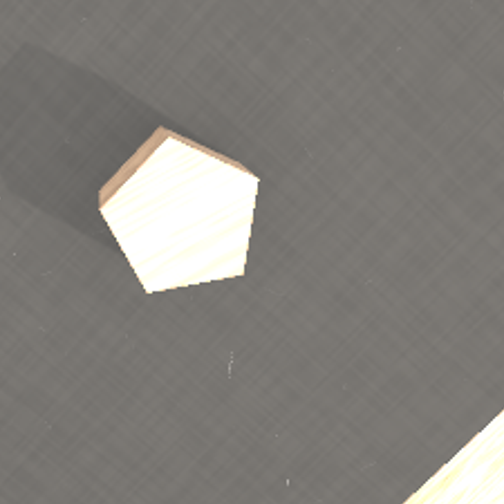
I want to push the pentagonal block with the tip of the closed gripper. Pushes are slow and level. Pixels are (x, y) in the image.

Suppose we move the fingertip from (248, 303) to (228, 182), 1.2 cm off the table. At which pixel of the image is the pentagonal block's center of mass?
(178, 209)

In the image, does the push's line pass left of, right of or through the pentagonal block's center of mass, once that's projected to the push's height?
Right of it

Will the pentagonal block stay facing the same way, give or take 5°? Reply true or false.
false
